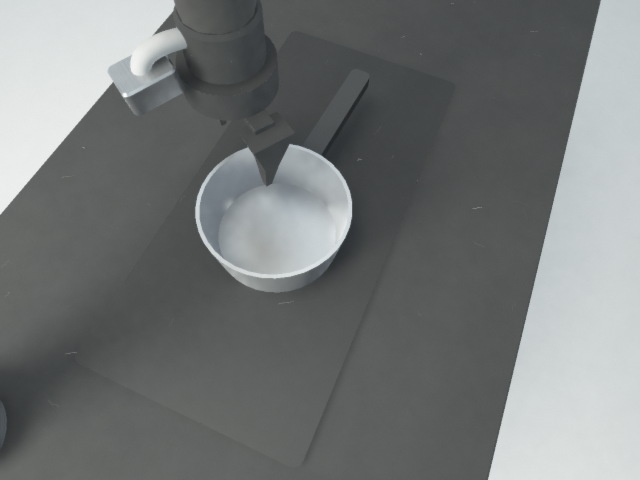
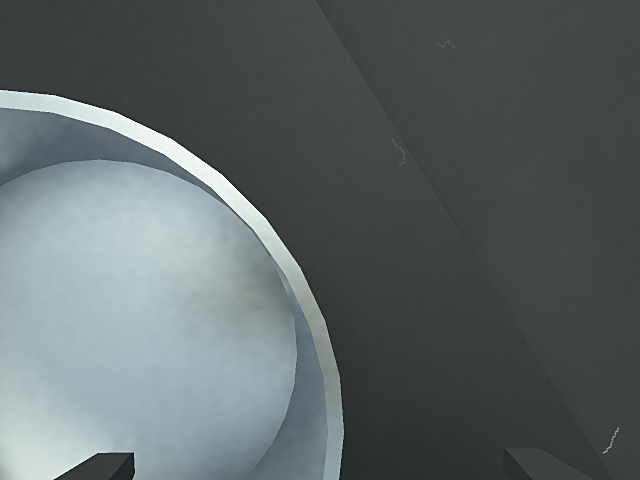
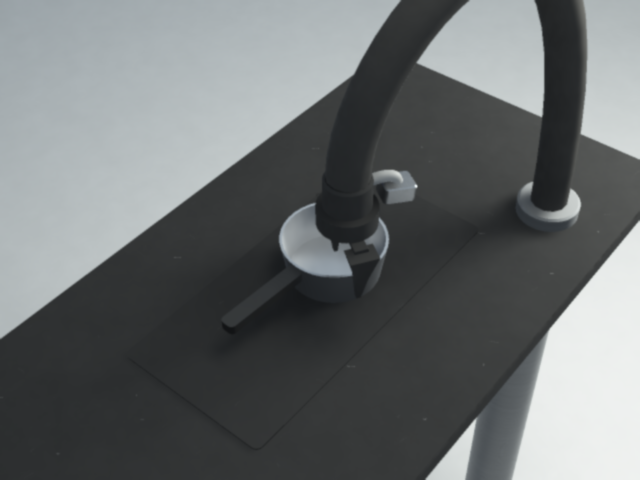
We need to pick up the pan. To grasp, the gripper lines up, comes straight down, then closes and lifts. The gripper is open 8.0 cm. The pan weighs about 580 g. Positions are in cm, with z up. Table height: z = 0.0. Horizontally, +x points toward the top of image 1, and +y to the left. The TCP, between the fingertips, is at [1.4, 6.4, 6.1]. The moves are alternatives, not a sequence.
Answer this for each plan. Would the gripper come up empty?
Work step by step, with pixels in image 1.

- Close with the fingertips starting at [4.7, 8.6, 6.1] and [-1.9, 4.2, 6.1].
Open fingertips: [224, 124] and [265, 180]
Their height above the table: 6.1 cm
Way in: clear.
Between the pads: nothing. They close 0.2 cm short of it.
Answer: Yes

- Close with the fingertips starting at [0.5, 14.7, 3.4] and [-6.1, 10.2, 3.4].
Open fingertips: [164, 173] and [201, 231]
Their height above the table: 3.4 cm
Way in: a finger hits the pan at [201, 221].
Answer: Yes
